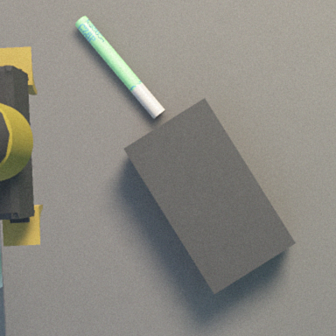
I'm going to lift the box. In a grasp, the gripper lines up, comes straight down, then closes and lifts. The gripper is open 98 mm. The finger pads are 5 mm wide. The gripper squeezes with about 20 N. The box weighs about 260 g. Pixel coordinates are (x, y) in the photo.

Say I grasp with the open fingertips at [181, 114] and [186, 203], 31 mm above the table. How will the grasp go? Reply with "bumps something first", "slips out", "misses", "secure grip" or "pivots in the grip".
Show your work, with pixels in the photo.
Way in: a finger hits the box at [180, 113].
Answer: bumps something first
